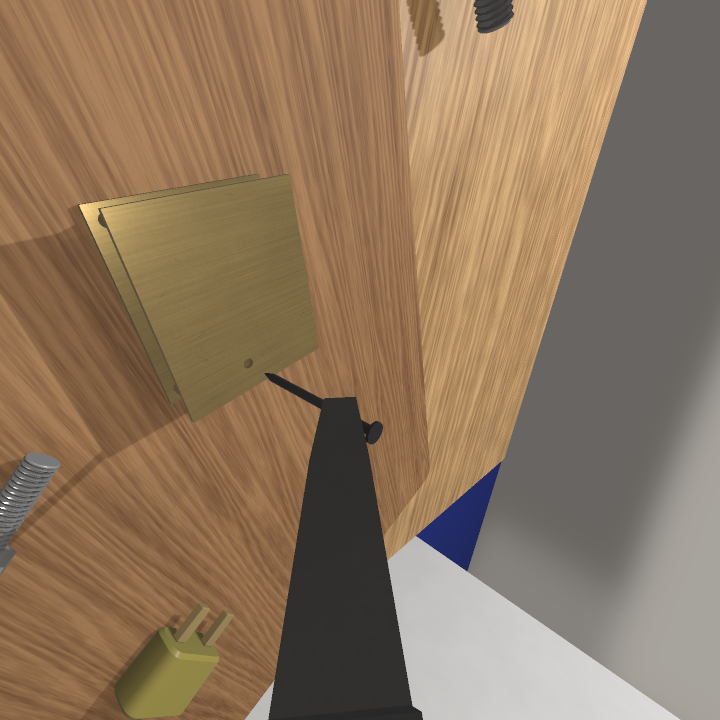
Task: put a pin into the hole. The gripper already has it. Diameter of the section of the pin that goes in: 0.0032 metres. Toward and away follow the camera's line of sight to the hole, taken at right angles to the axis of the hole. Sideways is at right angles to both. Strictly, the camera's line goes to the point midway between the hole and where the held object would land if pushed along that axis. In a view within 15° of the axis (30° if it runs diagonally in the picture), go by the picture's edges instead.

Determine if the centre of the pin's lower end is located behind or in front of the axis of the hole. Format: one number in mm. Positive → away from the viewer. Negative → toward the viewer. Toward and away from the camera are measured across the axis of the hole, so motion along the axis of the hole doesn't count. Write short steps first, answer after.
Tip at (265, 373), hole at (248, 363)
Gap along the axis ≈ 11.9 mm
Pushed straight in, it lands at (247, 363)
Its miss has a component of 0.6 px toward the viewer
Scale that way ≈ 1.99 px/mm
Offset = 0.6 / 1.99 = 0.3 mm
Answer: -0.3
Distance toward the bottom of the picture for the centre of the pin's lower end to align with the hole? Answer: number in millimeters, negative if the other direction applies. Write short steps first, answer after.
Tip at (265, 373), hole at (248, 363)
Gap along the axis ≈ 11.9 mm
Pushed straight in, it lands at (247, 363)
Its miss has a component of 0.8 px toward the bottom of the picture
Scale that way ≈ 2.5 px/mm
Offset = 0.8 / 2.5 = 0.3 mm
Answer: -0.3
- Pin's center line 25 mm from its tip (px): (308, 396)
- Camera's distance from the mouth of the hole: 15.7 cm
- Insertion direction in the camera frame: [-0.76, -0.29, 0.58]
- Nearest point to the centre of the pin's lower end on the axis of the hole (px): (266, 372)
